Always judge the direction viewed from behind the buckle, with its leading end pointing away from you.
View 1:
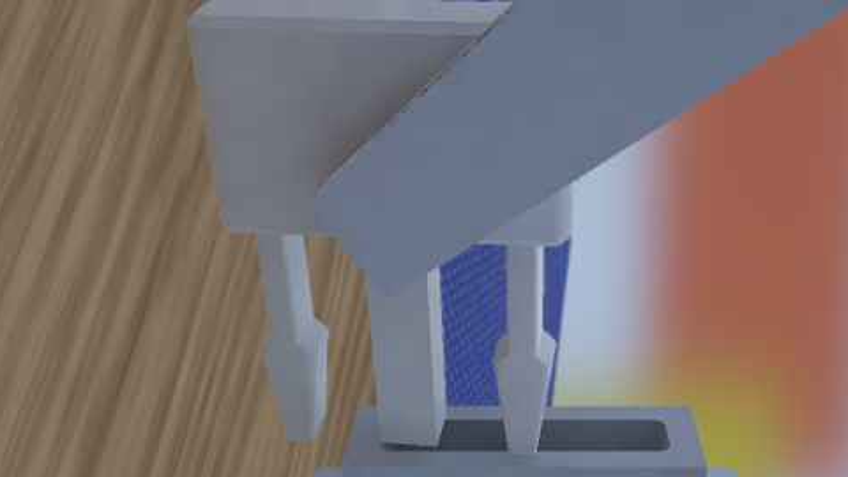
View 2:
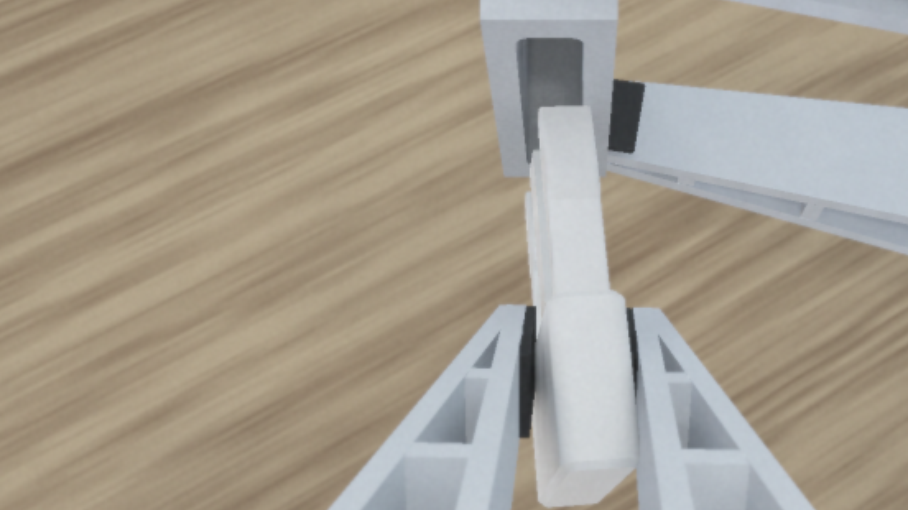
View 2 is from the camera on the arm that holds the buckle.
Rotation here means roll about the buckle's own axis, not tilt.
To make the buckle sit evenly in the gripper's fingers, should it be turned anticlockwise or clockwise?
Anticlockwise
